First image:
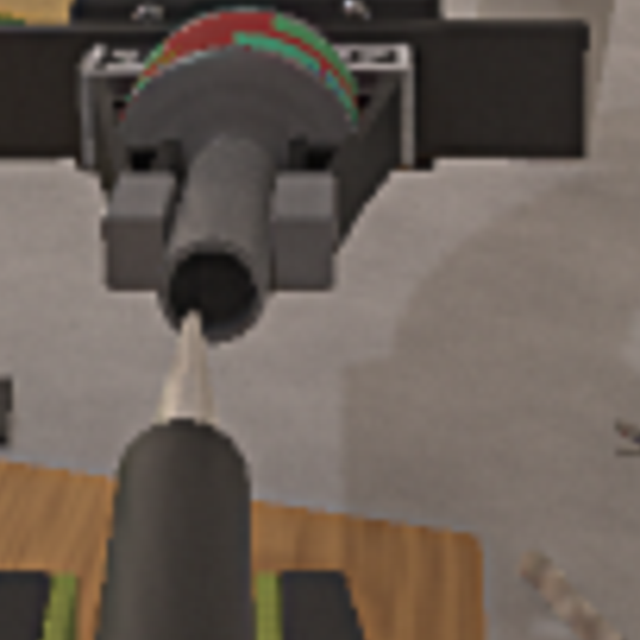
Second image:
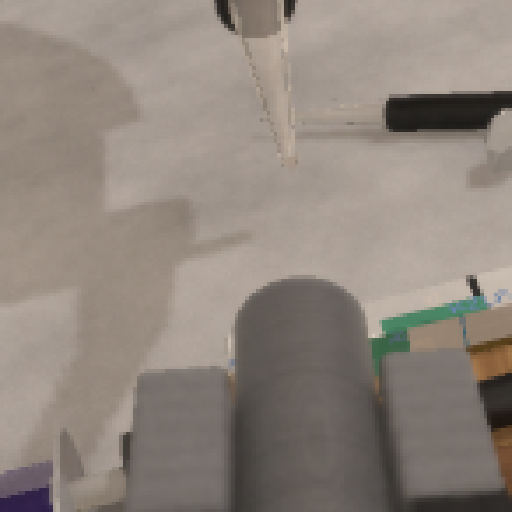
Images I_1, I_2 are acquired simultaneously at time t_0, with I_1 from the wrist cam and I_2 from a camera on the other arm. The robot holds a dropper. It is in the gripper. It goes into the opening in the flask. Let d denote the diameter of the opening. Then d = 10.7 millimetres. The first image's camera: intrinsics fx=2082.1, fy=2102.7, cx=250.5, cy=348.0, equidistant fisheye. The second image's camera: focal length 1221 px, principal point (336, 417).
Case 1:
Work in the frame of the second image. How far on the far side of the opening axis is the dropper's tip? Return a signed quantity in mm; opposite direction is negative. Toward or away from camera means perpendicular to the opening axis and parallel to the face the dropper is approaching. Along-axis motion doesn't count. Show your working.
The second image: leading end at (289, 162), opening at (300, 333)
The first image: leading end at (192, 320), opening at (212, 291)
Let g be the gap along the axis, d the offset away from the second image's camera, and s the offset to the right in the second image
s ≈ 0.3 mm
In the second image it looks 19.3 mm out along the axis: 0.57 g - 0.82 d = 19.3
In the first image it looks 3.4 mm out along the axis: 0.33 g + 0.92 d + 0.2 s = 3.4
Solving: g = 25.8 mm, d = -5.6 mm
Final answer: -5.6
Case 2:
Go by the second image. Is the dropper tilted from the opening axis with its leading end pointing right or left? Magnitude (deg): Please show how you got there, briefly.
Leading end at (289, 162)
30 mm back along its center line: (265, 50)
If it were straight, that would be at (280, 58)
The difference has a component of 13.6 px left
At about 7.64 px/mm, that's 13.6 / 7.64 = 1.8 mm
Its rear end leans asin(1.8 / 30) = 3° that way, so its leading end points right
Final answer: Right, 3 degrees
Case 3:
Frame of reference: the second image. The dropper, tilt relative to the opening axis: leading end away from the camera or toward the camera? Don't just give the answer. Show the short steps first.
Leading end at (289, 162)
30 mm back along its center line: (265, 50)
If it were straight, that would be at (280, 58)
The difference has a component of 9.6 px toward the camera
At about 7.35 px/mm, that's 9.6 / 7.35 = 1.3 mm
Its rear end leans asin(1.3 / 30) = 2° that way, so its leading end points away from the camera
Final answer: Away
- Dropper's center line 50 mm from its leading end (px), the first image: (182, 495)
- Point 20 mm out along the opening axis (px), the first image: (199, 350)
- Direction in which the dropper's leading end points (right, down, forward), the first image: [-0.01, -0.31, 0.95]
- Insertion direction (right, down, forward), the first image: [0.05, -0.35, 0.94]
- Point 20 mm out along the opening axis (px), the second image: (292, 232)
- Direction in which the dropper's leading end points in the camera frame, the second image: [0.13, 0.65, -0.75]
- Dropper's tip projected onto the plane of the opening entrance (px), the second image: (299, 285)
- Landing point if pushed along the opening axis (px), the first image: (208, 247)
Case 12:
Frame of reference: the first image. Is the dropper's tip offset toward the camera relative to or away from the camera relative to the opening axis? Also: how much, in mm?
Toward, 5.4 mm
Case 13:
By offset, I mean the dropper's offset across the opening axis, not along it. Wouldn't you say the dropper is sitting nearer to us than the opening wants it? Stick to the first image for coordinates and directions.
Yes
